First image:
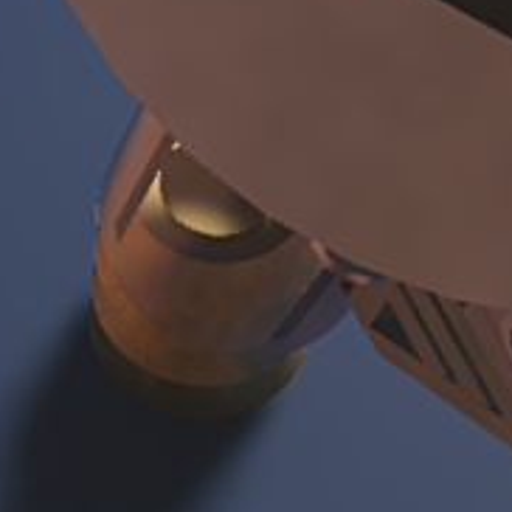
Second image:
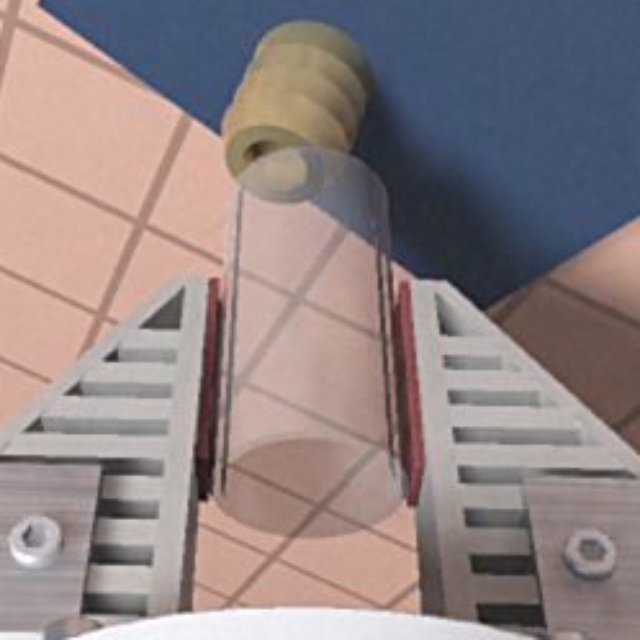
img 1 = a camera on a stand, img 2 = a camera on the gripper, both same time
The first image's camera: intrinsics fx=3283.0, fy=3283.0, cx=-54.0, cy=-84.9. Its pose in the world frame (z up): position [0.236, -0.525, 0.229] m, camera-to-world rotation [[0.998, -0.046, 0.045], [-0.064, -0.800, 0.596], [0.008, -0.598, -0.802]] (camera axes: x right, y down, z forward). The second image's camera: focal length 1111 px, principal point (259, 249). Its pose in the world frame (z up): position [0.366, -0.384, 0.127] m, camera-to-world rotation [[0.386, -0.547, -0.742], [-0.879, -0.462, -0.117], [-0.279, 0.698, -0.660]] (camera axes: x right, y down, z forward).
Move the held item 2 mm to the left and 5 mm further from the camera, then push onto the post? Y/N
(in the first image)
No. Tilt the held item's back end 9° to the left and 11° further from the camera, pivoting on its leading end. Then make that move, and push it straight on.
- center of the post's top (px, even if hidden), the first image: (217, 184)
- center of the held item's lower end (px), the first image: (236, 223)
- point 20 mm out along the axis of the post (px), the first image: (239, 29)
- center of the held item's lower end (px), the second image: (307, 204)
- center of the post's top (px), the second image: (274, 166)
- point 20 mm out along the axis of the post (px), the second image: (228, 276)
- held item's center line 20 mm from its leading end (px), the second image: (307, 325)
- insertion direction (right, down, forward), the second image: [0.28, -0.70, 0.66]
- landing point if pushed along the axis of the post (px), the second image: (314, 184)
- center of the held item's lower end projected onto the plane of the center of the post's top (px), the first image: (232, 251)
